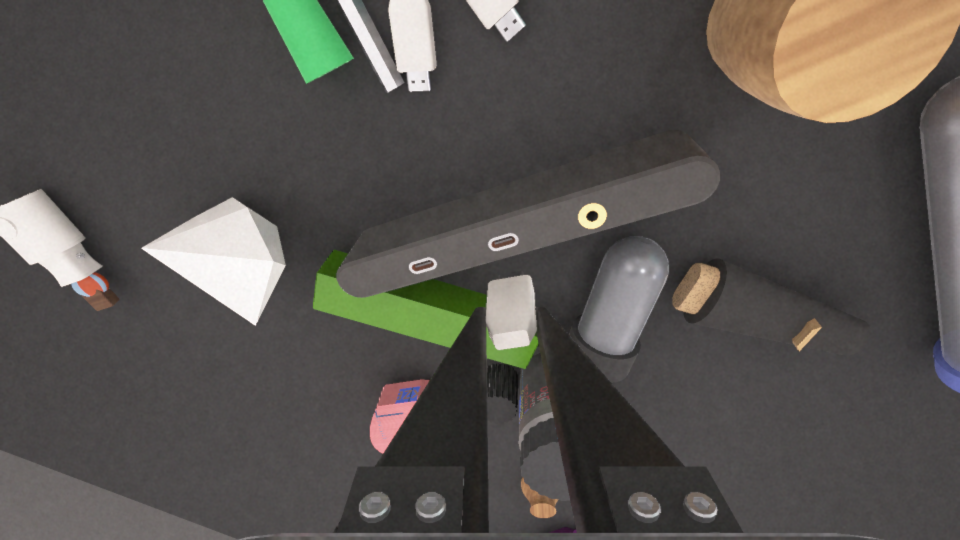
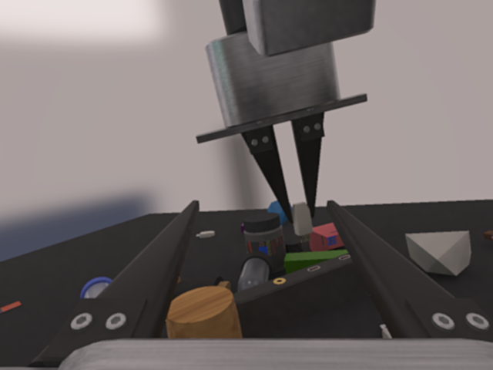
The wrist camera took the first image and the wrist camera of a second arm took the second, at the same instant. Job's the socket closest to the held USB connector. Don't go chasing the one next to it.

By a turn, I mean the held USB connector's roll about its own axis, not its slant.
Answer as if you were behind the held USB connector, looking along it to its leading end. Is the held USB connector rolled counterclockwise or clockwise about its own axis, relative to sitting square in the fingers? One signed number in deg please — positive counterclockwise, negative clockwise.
13.3
